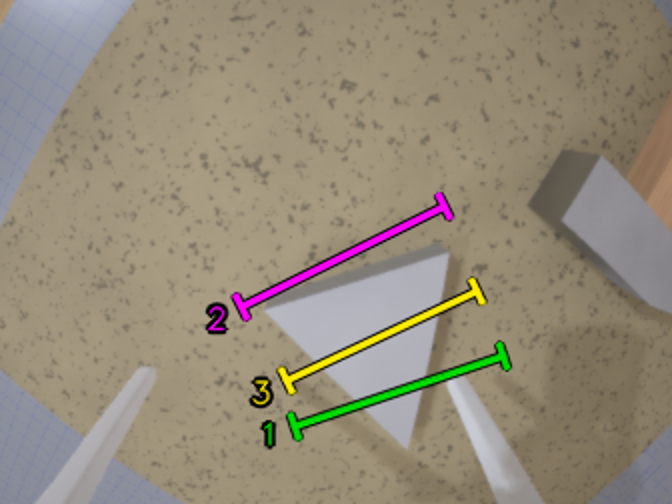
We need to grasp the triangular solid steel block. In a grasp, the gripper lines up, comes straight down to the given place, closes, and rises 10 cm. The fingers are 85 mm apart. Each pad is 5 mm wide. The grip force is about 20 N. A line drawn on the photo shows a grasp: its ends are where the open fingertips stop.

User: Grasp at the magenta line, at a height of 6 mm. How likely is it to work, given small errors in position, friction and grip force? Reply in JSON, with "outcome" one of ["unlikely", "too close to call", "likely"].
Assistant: {"outcome": "unlikely"}
